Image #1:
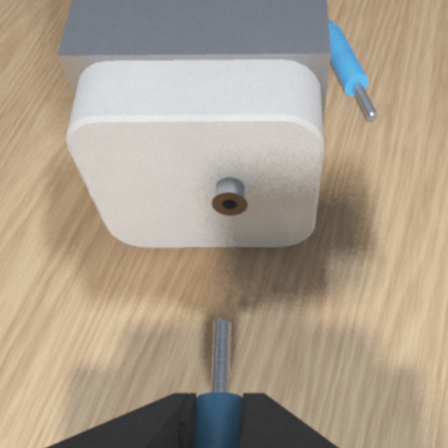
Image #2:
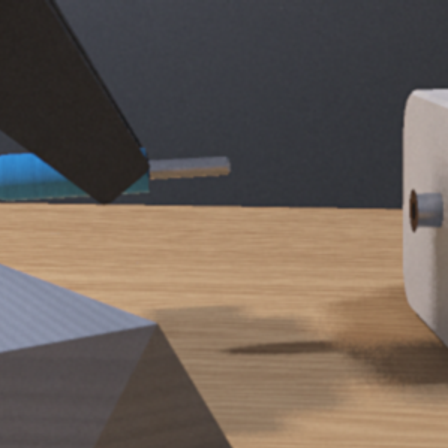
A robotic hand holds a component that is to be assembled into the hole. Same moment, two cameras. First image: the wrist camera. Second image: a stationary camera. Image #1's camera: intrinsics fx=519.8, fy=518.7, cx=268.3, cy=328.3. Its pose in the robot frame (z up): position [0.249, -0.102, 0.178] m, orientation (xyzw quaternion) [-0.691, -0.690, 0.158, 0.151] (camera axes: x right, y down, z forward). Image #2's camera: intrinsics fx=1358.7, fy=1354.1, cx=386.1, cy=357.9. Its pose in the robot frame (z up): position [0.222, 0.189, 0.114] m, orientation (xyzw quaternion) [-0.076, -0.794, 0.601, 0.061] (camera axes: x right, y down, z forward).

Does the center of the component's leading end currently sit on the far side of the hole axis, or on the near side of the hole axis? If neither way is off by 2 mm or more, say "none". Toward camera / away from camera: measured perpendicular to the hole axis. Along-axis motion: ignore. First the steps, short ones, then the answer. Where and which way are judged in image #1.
Image #1: tip at (222, 321), hole at (229, 204)
Image #2: tip at (229, 165), hole at (413, 210)
Let g be the gap along the axis, d the offset away from image #1's camera, and s the offset to the right in image #1
s ≈ -0.5 mm
In image #1 it looks 25.7 mm out along the axis: 0.78 g + 0.62 d = 25.7
In image #2 it looks -11.2 mm across the axis (down is positive): 0.96 d + 0.27 s = -11.2
Solving: g = 42.1 mm, d = -11.5 mm
=> near side
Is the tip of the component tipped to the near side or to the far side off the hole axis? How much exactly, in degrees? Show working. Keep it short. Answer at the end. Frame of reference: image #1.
Tip at (222, 321)
20 mm back along its center line: (219, 407)
If it were straight, that would be at (218, 406)
The difference has a component of 0.9 px to the far side
At about 1.37 px/mm, that's 0.9 / 1.37 = 0.7 mm
Its back end leans asin(0.7 / 20) = 2° that way, so its tip points to the near side
=> near side, 2 deg
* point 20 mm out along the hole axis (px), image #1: (227, 265)
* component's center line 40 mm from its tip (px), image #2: (43, 175)
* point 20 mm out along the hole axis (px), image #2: (327, 213)
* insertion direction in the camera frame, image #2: [0.98, -0.05, 0.19]
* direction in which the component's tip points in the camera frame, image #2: [0.98, -0.08, 0.18]
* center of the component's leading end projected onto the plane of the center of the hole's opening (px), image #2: (414, 161)
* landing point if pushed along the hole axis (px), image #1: (228, 176)
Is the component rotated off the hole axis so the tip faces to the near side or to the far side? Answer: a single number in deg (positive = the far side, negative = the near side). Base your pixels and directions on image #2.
0
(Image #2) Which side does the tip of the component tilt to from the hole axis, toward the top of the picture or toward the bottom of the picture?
up
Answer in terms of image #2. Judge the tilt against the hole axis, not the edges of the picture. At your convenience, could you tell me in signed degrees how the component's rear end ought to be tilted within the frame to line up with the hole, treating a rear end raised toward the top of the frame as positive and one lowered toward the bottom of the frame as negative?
+2°
